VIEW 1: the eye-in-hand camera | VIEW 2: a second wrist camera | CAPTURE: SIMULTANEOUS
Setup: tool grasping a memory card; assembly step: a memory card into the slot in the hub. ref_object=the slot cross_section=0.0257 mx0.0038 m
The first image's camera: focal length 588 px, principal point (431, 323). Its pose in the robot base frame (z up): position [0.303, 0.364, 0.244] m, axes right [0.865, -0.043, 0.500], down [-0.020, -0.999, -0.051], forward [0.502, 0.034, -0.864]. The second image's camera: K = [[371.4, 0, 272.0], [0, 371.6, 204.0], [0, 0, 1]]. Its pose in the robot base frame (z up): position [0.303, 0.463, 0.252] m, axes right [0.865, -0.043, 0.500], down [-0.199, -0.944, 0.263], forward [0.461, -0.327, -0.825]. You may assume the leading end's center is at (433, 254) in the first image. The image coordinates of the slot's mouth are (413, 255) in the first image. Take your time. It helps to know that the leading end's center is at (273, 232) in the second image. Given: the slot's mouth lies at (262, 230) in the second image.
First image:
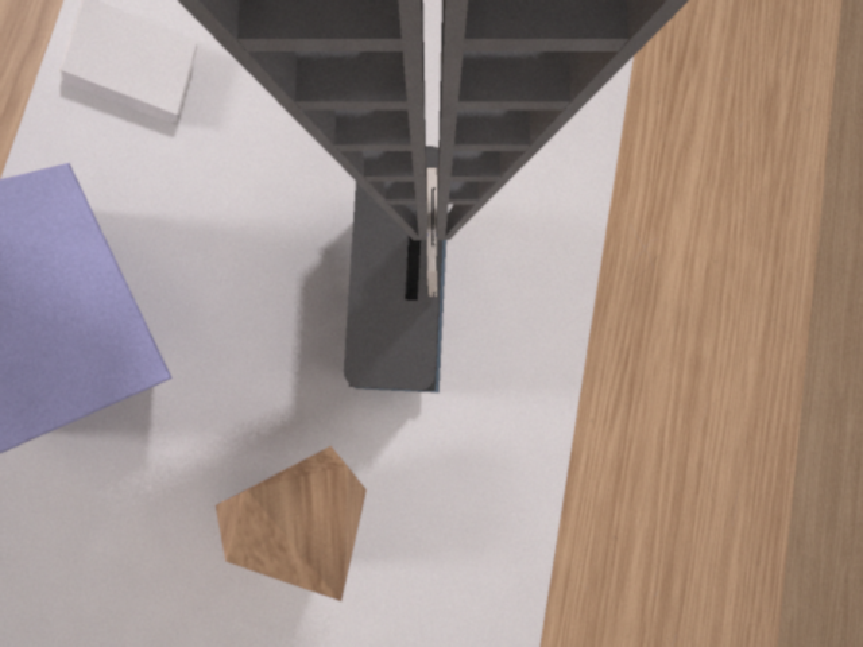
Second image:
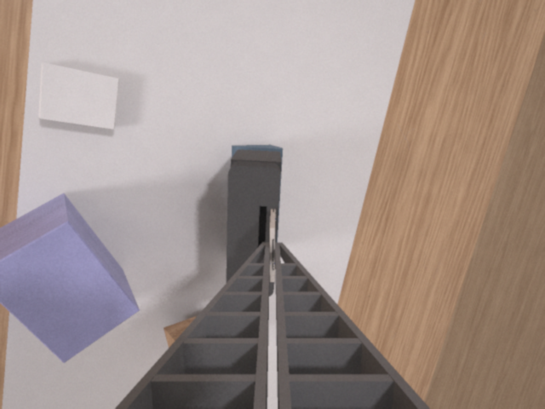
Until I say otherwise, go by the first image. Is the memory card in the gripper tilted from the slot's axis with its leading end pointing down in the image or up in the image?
down
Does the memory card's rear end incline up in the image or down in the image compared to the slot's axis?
up
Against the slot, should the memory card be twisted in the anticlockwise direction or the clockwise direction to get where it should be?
clockwise
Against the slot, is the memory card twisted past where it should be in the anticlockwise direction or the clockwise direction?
anticlockwise
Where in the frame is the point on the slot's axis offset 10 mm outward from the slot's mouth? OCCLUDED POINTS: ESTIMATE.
(412, 247)
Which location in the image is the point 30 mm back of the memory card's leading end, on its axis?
(431, 221)
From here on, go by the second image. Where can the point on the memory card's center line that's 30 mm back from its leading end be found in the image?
(272, 253)
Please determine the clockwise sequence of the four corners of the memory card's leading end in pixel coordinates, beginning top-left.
(271, 209), (275, 209), (275, 254), (271, 254)
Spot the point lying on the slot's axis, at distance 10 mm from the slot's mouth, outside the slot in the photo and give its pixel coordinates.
(261, 237)
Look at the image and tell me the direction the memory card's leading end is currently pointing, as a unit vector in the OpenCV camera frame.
[0.01, -0.23, 0.97]
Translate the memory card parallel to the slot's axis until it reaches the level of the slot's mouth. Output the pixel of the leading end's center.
(273, 230)
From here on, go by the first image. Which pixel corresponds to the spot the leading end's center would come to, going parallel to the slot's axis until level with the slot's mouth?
(433, 256)
